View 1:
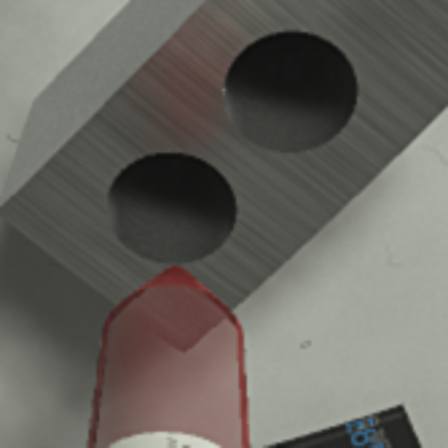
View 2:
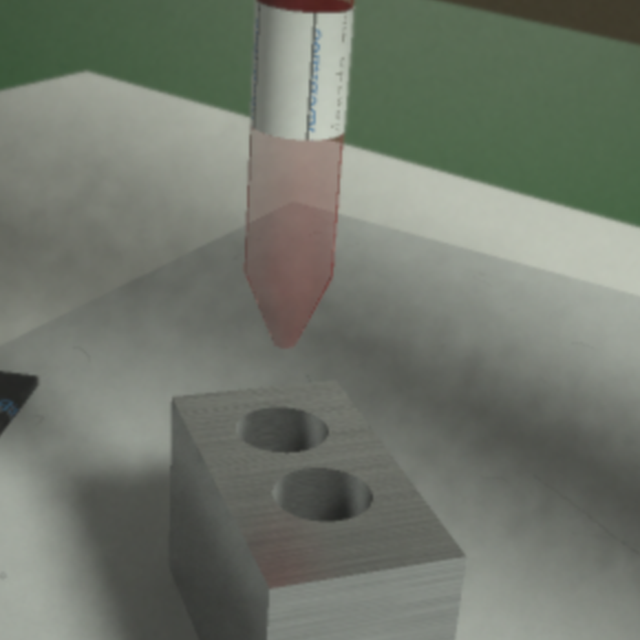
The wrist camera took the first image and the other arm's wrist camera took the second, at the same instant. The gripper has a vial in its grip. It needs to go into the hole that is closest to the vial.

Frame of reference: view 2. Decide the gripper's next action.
Move the vial 0.1 cm farther from the camera. Then push it straight in.
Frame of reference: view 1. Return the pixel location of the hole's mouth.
x=171, y=209
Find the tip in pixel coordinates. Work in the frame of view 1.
x=175, y=279
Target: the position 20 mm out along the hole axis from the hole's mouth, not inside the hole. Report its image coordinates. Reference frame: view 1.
x=167, y=287
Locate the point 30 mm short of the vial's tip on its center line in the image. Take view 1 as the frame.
x=169, y=430
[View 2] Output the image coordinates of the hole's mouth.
x=282, y=429
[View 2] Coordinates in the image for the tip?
x=284, y=343
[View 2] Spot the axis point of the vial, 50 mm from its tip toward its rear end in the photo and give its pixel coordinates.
x=301, y=66
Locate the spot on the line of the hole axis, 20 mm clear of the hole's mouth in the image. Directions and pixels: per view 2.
x=288, y=332
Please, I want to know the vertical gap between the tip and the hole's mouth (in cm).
1.8 cm
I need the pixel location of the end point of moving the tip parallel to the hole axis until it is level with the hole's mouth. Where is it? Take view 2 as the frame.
x=279, y=431
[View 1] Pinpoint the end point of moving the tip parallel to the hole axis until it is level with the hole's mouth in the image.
x=178, y=210
